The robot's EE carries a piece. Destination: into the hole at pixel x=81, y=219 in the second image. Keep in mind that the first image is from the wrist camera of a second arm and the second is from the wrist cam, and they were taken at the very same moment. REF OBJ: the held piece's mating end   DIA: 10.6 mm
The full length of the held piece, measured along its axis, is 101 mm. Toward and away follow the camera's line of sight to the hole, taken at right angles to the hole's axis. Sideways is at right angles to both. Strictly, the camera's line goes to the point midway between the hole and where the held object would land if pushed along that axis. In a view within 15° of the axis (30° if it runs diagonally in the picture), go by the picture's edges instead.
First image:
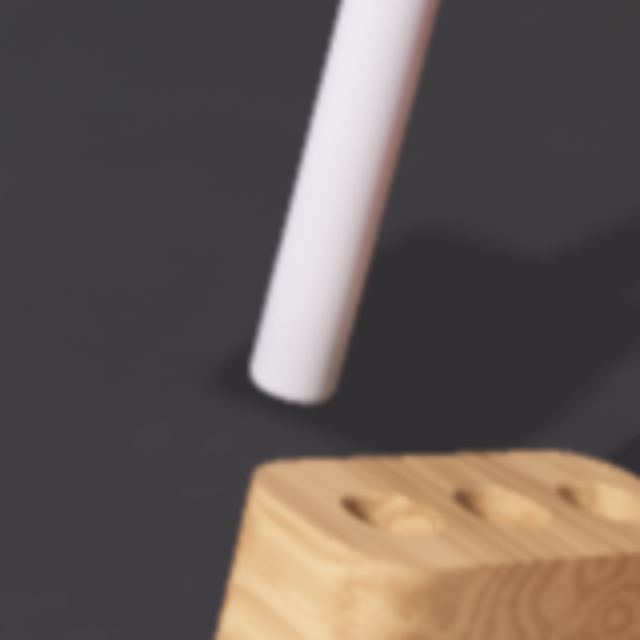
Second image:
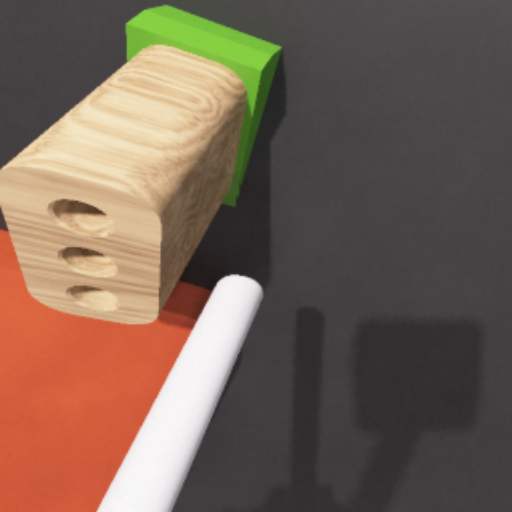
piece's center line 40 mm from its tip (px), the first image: (370, 79)

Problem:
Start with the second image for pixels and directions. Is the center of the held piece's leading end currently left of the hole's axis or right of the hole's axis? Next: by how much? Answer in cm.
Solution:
right, 3.52 cm

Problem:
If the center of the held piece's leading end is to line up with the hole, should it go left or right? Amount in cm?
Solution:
left, 3.52 cm
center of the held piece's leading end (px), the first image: (291, 385)
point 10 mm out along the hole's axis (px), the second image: (45, 261)
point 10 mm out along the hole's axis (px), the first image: (411, 432)
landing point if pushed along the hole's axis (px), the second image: (244, 280)
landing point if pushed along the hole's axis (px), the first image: (288, 398)

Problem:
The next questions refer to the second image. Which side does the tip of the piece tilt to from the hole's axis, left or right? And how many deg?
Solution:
right, 2°

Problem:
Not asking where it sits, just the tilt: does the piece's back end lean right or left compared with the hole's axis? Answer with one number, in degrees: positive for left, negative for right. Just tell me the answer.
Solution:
2
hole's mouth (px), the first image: (391, 512)
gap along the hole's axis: 0.17 cm
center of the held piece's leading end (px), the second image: (242, 286)

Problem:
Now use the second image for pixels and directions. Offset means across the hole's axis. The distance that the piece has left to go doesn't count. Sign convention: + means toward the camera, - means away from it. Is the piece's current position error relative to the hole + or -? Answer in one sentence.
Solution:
The error is -.

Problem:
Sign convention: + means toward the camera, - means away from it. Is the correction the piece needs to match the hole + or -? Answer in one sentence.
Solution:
The correction is +.
